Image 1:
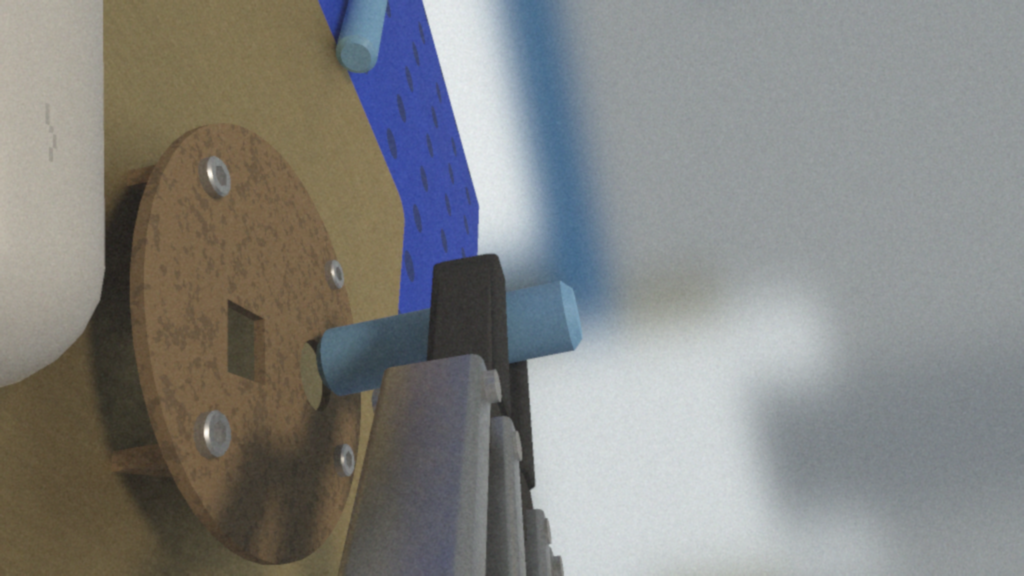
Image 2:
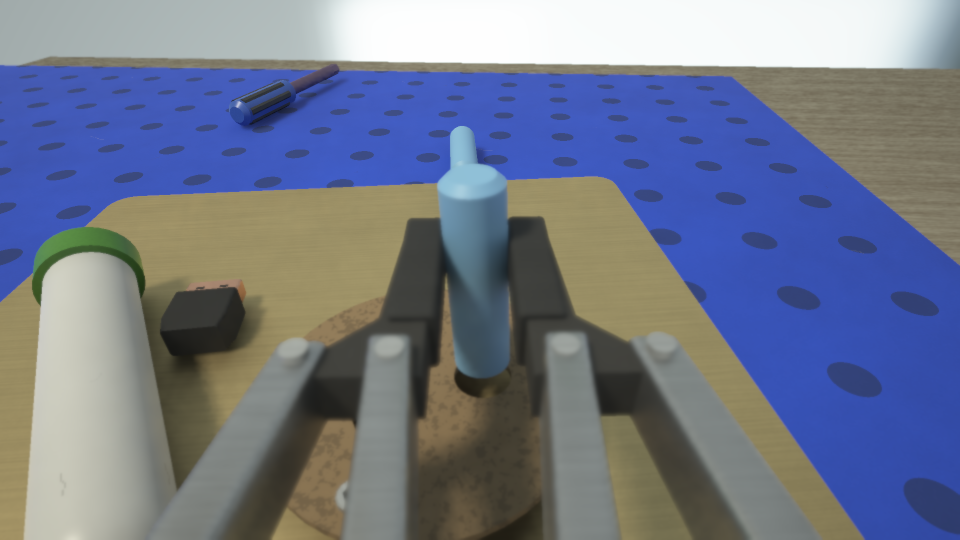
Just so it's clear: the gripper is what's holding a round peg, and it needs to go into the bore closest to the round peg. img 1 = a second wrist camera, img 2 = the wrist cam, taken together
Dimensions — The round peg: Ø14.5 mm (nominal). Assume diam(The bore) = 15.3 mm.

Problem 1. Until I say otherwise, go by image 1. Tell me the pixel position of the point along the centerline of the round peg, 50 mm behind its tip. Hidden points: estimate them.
(555, 317)
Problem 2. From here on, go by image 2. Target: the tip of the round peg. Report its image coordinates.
(482, 362)
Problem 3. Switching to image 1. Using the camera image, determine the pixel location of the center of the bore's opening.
(316, 375)
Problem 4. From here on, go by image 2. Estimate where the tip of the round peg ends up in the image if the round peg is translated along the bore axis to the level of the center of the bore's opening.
(482, 368)
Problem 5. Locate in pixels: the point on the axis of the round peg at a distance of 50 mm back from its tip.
(472, 194)
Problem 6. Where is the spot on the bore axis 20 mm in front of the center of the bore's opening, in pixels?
(482, 318)
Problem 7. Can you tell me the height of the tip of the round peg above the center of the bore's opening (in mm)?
1.9 mm
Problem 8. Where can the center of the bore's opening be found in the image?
(482, 375)
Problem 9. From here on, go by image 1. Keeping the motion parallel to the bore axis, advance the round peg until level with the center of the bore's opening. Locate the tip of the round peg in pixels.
(318, 365)
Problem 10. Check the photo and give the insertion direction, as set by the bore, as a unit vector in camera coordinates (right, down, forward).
[-0.98, 0.18, 0.11]
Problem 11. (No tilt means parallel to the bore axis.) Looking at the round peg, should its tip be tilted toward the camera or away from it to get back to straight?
toward
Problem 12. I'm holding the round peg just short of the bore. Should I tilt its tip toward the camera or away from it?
Toward the camera.
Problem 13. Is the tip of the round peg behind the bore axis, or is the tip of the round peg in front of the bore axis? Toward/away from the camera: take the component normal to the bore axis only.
Behind
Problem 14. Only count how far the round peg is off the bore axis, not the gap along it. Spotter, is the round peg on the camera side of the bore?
No
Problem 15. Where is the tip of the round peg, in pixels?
(327, 363)
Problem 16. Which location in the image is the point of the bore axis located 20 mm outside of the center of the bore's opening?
(407, 359)
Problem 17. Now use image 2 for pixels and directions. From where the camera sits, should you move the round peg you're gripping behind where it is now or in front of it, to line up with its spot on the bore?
In front
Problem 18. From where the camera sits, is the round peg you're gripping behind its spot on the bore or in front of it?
Behind
